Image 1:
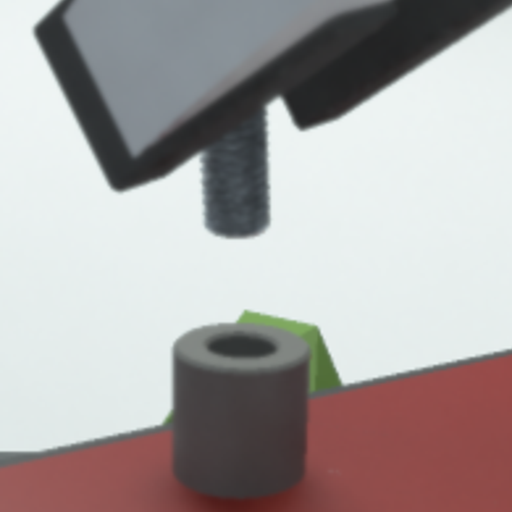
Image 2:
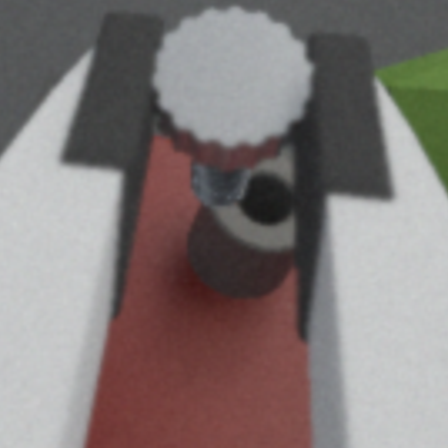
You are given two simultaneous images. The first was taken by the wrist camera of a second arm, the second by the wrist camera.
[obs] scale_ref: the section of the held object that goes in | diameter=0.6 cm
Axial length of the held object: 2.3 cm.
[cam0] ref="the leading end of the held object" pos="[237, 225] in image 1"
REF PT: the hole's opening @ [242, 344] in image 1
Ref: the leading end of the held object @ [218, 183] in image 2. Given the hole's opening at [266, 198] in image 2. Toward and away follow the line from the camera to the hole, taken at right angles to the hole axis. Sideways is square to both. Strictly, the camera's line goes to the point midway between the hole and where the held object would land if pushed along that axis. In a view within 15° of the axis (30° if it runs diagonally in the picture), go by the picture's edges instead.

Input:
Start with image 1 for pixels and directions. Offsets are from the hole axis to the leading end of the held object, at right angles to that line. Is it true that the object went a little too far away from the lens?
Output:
No
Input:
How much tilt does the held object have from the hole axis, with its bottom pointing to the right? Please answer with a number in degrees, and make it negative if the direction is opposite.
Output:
3.1
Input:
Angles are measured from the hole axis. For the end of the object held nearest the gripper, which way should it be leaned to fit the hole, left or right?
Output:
right
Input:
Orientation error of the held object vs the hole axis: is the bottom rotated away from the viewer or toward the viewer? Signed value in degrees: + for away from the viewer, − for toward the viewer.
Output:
9.6
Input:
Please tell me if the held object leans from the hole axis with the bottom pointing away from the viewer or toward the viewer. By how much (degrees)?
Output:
Away, 9.6 degrees
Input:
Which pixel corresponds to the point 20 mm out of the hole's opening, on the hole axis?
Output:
[246, 147]
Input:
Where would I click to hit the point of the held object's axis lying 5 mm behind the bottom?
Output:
[235, 172]
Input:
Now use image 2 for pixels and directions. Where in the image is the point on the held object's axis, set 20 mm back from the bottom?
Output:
[230, 92]
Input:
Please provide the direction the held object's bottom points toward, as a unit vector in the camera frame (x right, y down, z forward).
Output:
[0.03, 0.49, 0.87]
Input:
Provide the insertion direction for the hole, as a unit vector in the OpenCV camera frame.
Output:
[-0.13, 0.54, 0.83]
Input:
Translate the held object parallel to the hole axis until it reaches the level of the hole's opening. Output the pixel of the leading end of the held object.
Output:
[188, 250]
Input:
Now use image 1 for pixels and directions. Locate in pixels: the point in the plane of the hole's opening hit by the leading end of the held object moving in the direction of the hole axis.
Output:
[233, 391]
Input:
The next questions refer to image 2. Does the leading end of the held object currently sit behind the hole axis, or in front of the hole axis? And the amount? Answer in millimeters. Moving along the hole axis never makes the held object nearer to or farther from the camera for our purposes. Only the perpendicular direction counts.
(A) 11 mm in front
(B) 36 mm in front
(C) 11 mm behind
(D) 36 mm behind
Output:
A
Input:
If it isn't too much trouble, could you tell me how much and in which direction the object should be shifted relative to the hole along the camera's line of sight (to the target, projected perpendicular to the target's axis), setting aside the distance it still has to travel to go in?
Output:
11 mm away from the camera
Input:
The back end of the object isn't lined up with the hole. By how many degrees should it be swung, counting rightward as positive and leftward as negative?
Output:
+6.7°
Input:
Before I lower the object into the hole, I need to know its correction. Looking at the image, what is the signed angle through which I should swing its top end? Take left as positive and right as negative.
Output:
-6.7°
